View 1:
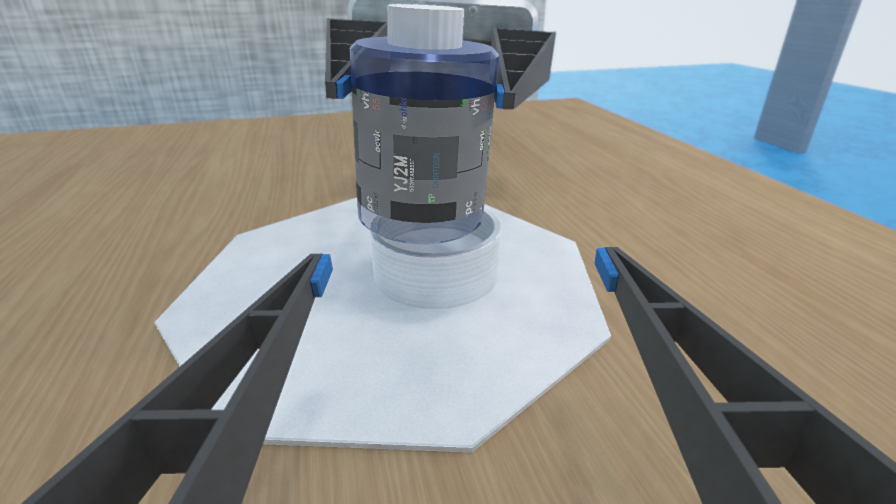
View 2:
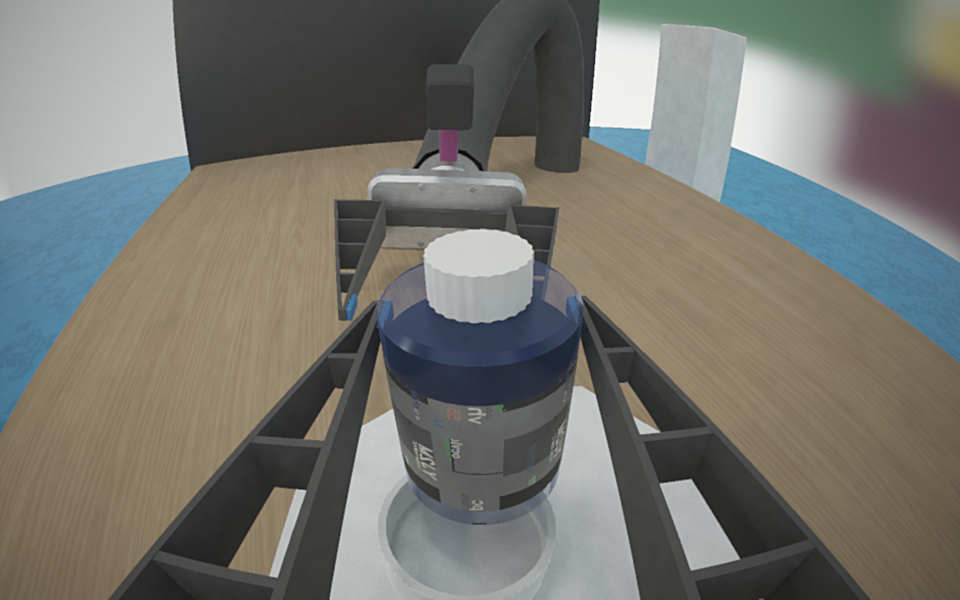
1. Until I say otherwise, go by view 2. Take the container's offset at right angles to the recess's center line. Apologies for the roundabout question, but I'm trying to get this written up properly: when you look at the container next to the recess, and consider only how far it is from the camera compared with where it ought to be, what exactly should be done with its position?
Move it closer to the camera

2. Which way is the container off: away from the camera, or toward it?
away

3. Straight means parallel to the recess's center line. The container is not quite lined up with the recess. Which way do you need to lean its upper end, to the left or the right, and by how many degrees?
To the right, 3°

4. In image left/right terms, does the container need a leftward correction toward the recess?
Yes

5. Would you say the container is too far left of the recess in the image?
No
